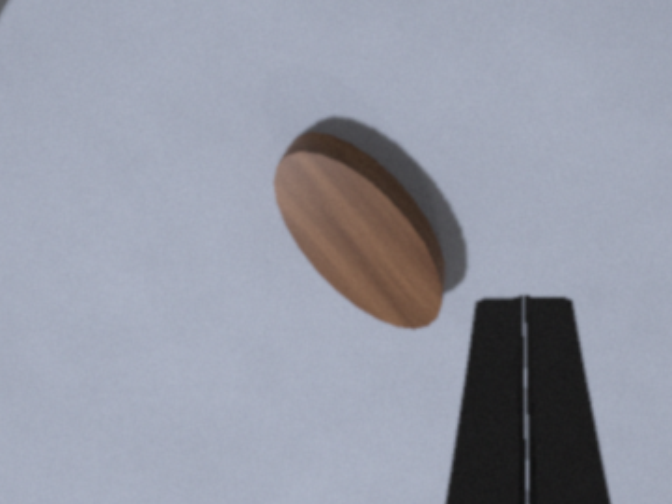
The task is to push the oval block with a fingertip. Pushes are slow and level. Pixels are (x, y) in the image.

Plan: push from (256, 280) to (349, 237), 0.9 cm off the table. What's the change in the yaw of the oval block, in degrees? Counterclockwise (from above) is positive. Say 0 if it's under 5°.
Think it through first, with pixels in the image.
In the image, it goes mostly right.
The center of mass is at (364, 233).
The push's line passes through the center of mass.
Pushing right, through the center of mass, slides it with almost no turn.
Answer: 0
